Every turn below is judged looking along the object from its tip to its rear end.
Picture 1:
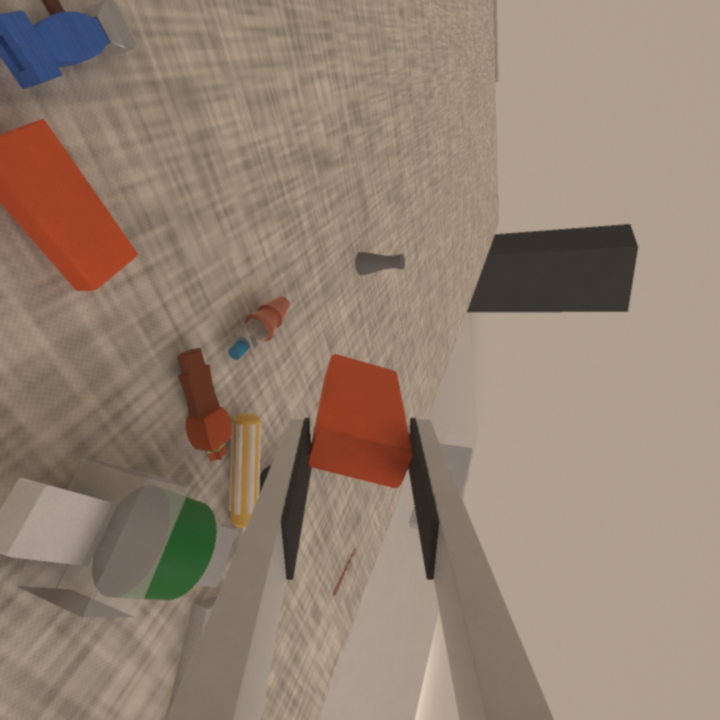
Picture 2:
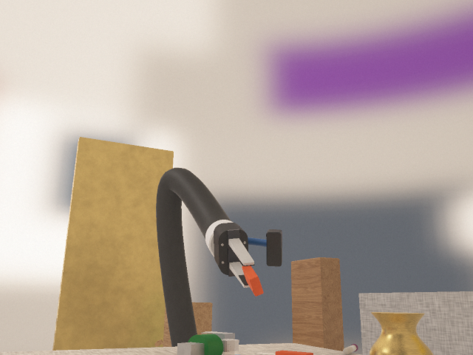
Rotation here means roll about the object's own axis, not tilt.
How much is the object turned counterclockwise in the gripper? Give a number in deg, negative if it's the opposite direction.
17.0
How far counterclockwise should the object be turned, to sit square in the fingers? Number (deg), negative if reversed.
-17.0
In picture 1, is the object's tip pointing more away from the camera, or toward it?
Away
